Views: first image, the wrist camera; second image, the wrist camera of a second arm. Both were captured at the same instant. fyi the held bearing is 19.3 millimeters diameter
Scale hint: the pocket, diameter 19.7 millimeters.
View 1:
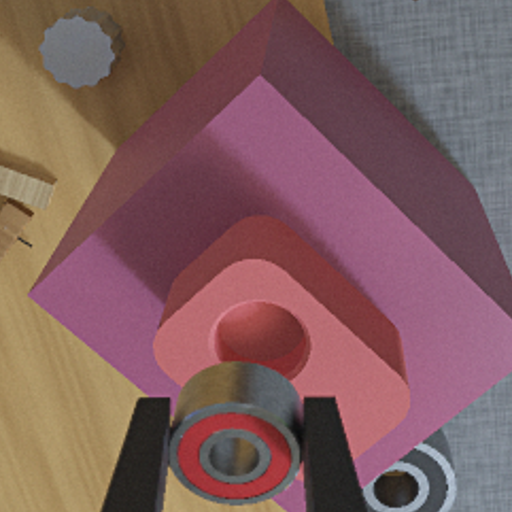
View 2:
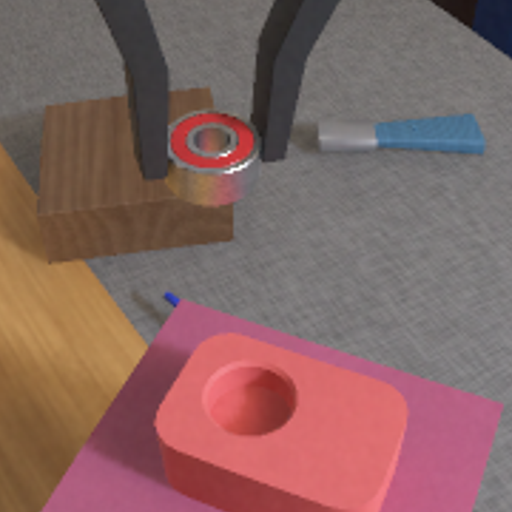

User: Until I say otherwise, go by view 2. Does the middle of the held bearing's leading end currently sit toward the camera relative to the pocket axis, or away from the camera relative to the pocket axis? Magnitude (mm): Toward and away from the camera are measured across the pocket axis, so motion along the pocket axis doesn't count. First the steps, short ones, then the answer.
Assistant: View 2: leading end at (211, 171), pocket at (249, 397)
View 1: leading end at (239, 412), pocket at (259, 345)
Let g be the gap along the axis, d the offset away from view 2's camera, and s the offset to the right in view 2
s ≈ -6.1 mm
In view 2 it looks 45.1 mm out along the axis: 0.59 g + 0.81 d + 0.02 s = 45.1
In view 1 it looks 9.9 mm out along the axis: 0.56 g - 0.81 d + 0.17 s = 9.9
Solving: g = 48.8 mm, d = 20.3 mm
Answer: 20.3 mm away
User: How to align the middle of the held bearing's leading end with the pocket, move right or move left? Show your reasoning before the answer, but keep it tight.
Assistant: Leading end at (211, 171), pocket at (249, 397)
Gap along the axis ≈ 49.1 mm
Pushed straight in, it lands at (220, 331)
Its miss has a component of 25.8 px left
Scale that way ≈ 4.23 px/mm
Offset = 25.8 / 4.23 = 6.1 mm
Answer: right
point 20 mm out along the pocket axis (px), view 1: (252, 406)
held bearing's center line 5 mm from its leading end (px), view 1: (236, 437)
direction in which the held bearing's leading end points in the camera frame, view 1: [0.00, -0.38, 0.92]
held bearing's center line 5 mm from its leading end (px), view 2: (211, 153)
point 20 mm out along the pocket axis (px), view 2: (248, 340)
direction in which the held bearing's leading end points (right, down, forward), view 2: [-0.12, 0.60, 0.79]
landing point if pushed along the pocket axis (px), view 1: (261, 255)
